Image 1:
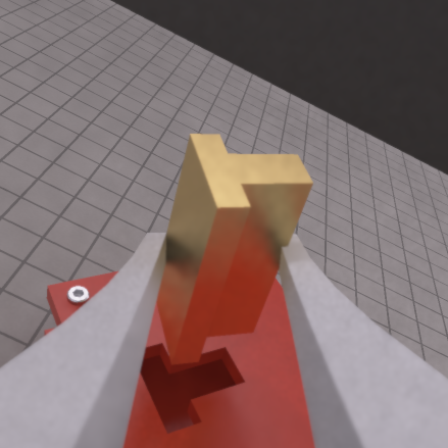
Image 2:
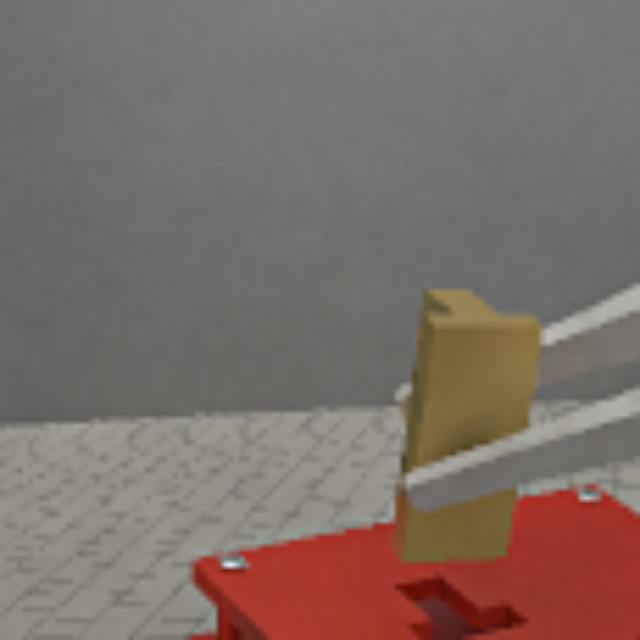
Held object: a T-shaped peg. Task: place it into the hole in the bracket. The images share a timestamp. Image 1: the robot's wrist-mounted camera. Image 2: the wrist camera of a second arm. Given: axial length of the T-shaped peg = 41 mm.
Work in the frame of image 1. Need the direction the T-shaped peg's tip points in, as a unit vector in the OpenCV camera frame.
[-0.23, 0.76, 0.61]
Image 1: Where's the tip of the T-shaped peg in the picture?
(205, 321)
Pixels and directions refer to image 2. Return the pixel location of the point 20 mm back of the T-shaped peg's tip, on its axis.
(450, 427)
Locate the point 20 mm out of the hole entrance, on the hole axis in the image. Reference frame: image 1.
(211, 314)
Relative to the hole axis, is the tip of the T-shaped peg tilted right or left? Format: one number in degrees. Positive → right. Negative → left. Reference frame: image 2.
-2
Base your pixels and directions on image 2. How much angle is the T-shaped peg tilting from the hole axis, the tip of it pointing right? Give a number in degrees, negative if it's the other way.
-2
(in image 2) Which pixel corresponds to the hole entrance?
(448, 607)
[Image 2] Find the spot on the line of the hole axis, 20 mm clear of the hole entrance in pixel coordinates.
(459, 503)
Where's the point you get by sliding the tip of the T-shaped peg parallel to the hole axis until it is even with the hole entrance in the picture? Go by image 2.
(427, 606)
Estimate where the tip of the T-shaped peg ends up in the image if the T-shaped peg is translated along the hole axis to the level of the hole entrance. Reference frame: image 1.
(194, 362)
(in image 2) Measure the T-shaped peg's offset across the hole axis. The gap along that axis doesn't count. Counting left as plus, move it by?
-4 mm
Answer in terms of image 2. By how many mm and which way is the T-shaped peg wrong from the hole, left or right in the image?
4 mm left
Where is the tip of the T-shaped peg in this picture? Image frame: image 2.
(434, 535)
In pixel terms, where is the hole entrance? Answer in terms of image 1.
(193, 376)
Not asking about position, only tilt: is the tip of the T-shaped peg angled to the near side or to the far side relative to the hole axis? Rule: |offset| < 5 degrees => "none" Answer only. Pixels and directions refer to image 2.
none
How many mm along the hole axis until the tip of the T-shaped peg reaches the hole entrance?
14 mm
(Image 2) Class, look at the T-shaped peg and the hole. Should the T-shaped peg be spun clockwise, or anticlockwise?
anticlockwise
